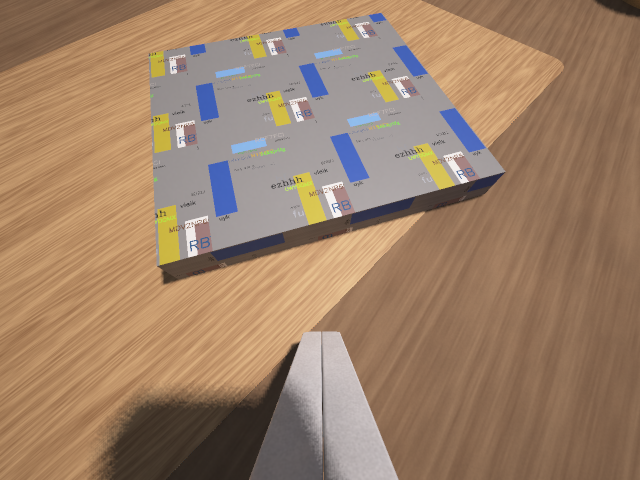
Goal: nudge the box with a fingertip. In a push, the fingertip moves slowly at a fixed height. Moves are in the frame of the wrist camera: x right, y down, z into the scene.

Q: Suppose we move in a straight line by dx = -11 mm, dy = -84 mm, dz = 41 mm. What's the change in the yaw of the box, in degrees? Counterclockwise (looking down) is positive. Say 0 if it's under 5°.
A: 0
